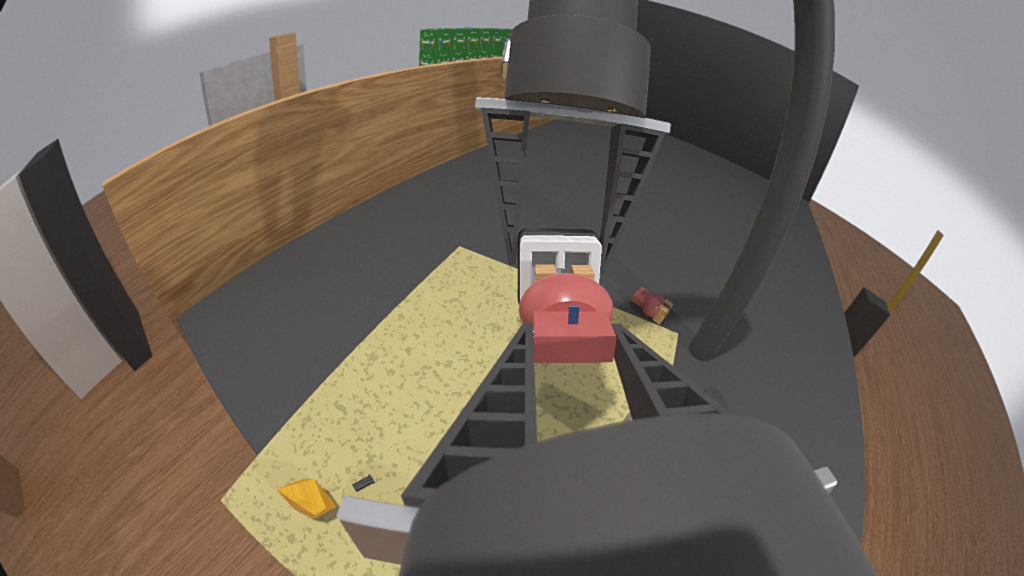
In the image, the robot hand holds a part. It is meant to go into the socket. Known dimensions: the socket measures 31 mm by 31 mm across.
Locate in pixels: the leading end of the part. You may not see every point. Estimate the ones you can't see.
(561, 289)
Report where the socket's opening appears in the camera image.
(560, 280)
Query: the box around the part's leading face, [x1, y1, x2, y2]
[535, 264, 588, 312]
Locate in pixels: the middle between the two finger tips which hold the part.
(571, 332)
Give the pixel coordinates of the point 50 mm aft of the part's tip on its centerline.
(572, 339)
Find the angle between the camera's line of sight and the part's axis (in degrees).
23°
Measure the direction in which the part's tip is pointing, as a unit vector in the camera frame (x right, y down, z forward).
[0.02, -0.37, 0.93]
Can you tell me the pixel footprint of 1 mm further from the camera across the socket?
1.7
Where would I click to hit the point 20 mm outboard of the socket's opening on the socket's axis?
(563, 294)
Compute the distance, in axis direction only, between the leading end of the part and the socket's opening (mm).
16.4 mm
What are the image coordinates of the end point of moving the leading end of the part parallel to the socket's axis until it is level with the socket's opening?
(558, 277)
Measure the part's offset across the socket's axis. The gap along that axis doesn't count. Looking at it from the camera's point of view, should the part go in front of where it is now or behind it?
behind
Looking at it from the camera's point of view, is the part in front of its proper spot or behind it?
front
